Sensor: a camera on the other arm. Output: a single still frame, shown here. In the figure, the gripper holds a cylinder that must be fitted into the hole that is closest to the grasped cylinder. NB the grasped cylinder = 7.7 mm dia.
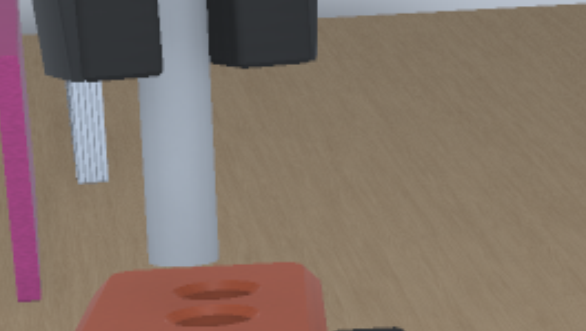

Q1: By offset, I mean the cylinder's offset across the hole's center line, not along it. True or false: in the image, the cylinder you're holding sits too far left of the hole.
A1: True
